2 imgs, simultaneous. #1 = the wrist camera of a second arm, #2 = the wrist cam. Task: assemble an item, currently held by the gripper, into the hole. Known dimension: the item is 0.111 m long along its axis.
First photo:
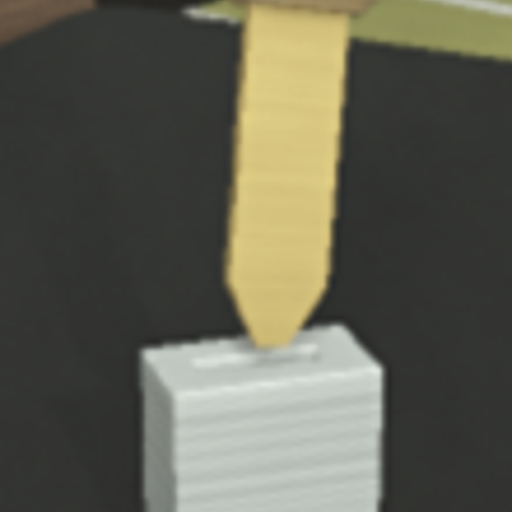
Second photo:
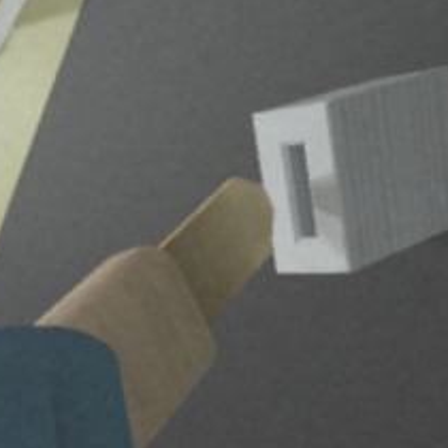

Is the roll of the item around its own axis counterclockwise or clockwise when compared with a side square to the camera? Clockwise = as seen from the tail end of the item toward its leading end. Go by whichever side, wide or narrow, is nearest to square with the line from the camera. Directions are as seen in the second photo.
Clockwise
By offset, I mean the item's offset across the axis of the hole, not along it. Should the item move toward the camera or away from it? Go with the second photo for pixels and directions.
toward
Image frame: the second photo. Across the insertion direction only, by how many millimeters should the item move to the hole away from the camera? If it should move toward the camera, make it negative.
-4.0 mm
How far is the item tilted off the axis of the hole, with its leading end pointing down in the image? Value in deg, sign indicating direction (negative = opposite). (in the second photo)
-13
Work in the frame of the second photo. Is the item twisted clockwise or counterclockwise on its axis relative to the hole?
Counterclockwise
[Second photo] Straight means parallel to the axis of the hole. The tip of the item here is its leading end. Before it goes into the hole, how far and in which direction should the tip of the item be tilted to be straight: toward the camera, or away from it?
15° toward the camera
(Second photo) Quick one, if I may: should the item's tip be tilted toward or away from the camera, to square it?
Toward
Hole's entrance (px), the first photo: [261, 358]
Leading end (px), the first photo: [270, 347]
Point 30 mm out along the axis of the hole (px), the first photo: [262, 131]
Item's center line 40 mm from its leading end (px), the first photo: [296, 22]
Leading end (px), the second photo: [267, 198]
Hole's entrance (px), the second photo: [299, 192]
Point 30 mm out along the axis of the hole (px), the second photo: [173, 238]
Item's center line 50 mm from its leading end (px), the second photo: [136, 336]
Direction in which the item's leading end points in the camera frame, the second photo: [0.51, -0.51, 0.69]
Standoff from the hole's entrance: 3.3 mm
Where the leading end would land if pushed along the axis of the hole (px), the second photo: [279, 194]
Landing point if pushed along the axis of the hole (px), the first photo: [270, 370]
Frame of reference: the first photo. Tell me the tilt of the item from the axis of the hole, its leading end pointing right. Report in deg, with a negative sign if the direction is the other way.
-4
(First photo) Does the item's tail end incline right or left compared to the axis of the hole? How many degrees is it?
Right, 4°
